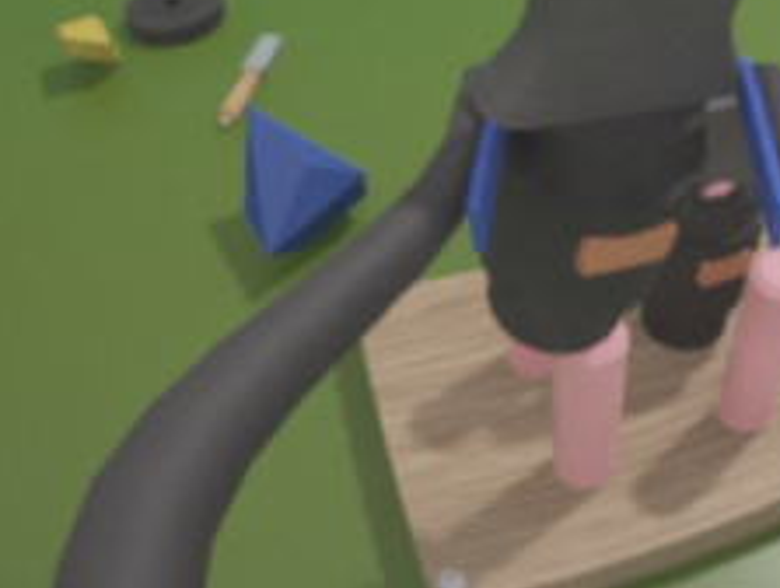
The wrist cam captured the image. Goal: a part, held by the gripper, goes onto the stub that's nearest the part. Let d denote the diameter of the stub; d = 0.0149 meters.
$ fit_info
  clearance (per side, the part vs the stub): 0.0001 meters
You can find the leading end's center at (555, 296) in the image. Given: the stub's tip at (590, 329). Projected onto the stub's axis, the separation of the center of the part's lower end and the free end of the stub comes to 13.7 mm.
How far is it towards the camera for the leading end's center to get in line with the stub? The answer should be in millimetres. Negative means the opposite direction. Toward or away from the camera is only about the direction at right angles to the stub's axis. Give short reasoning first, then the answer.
Leading end at (555, 296), stub at (590, 329)
Gap along the axis ≈ 13.7 mm
Pushed straight on, it lands at (555, 339)
Its miss has a component of 11.6 px closer to the camera
Scale that way ≈ 3.99 px/mm
Offset = 11.6 / 3.99 = 2.9 mm
Answer: -2.9

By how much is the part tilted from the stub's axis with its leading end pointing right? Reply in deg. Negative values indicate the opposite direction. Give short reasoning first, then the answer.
Leading end at (555, 296)
50 mm back along its center line: (606, 112)
If it were straight, that would be at (558, 74)
The difference has a component of 49.5 px right
At about 7.15 px/mm, that's 49.5 / 7.15 = 6.9 mm
Its back end leans asin(6.9 / 50) = 8° that way, so its leading end points left
Answer: -8

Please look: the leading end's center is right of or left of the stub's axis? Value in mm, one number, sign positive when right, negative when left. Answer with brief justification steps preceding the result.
Leading end at (555, 296), stub at (590, 329)
Gap along the axis ≈ 13.7 mm
Pushed straight on, it lands at (555, 339)
Its miss has a component of 34.6 px left
Scale that way ≈ 5.25 px/mm
Offset = 34.6 / 5.25 = 6.6 mm
Answer: -6.6

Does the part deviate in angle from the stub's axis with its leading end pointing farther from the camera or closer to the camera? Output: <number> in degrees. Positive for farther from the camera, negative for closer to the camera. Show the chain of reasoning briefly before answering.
Leading end at (555, 296)
50 mm back along its center line: (606, 112)
If it were straight, that would be at (558, 74)
The difference has a component of 31.1 px closer to the camera
At about 4.19 px/mm, that's 31.1 / 4.19 = 7.4 mm
Its back end leans asin(7.4 / 50) = 9° that way, so its leading end points farther from the camera
Answer: 9
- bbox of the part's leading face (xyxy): [487, 241, 623, 355]
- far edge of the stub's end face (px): (590, 308)
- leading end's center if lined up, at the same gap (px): (592, 285)
